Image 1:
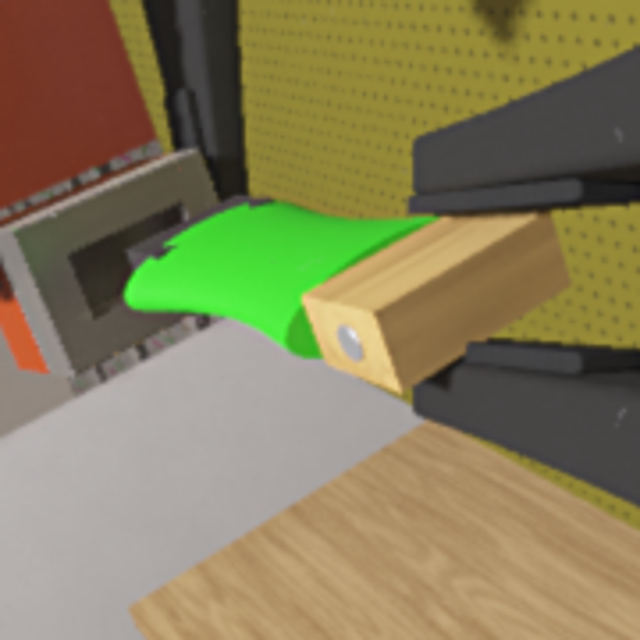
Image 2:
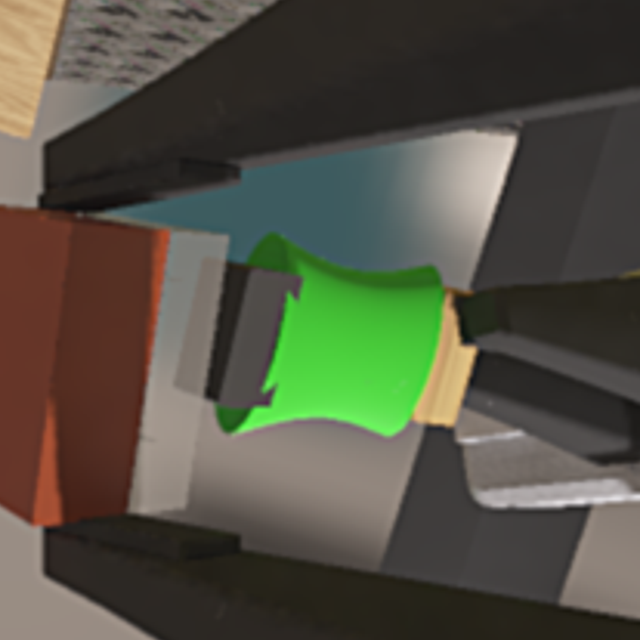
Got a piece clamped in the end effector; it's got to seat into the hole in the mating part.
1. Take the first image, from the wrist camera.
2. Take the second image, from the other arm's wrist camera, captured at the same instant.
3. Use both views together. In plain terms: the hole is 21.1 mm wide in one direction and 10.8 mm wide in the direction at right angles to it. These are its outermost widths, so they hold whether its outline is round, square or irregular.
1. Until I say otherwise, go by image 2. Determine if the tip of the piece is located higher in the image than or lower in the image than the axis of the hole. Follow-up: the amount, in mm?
3 mm higher
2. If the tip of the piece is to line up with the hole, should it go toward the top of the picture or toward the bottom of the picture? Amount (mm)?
3 mm down
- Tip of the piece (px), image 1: [191, 249]
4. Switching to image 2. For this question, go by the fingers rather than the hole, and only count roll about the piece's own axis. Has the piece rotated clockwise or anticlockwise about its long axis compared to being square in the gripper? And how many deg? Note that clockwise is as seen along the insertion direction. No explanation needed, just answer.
26° anticlockwise
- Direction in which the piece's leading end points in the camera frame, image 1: [-0.52, -0.09, 0.85]
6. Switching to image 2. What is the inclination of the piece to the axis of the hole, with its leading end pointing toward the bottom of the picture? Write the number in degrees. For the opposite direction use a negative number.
-3
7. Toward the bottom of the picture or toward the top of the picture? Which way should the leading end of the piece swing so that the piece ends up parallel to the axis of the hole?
Down
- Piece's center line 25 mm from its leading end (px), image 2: [315, 341]
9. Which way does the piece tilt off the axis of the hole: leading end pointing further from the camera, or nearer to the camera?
Nearer
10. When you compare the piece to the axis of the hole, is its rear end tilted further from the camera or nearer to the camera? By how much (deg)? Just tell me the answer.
5° further
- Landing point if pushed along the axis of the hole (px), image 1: [156, 251]
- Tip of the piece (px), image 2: [210, 330]
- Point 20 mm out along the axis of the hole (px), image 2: [249, 353]
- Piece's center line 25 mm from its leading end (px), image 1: [273, 263]
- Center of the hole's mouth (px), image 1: [139, 259]
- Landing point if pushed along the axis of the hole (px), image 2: [147, 329]
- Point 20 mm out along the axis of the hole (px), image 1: [200, 256]
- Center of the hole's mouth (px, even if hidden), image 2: [144, 353]
